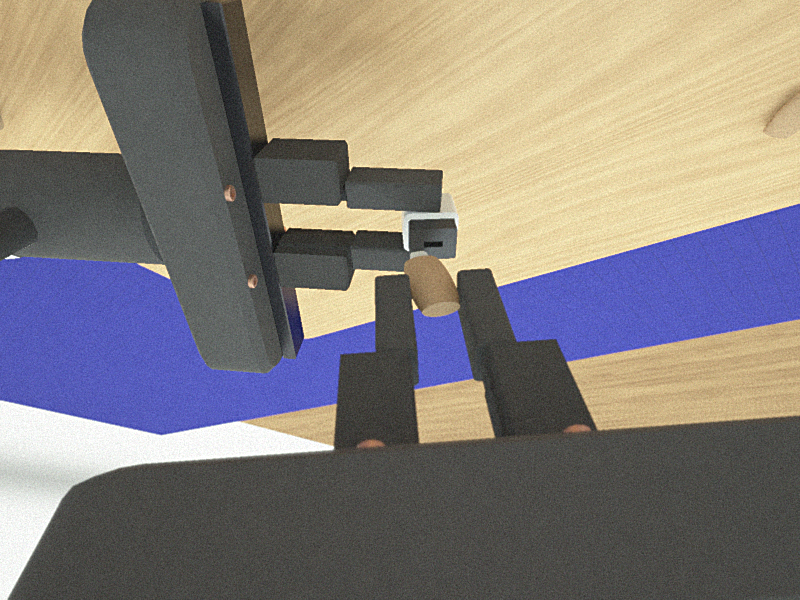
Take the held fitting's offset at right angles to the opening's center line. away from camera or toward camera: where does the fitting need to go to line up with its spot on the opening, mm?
toward camera, 1.9 mm

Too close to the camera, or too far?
Too far.

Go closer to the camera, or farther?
Closer.

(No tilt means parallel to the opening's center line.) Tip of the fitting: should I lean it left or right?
Right.

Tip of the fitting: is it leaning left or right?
Left.

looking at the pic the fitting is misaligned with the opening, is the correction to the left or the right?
to the right
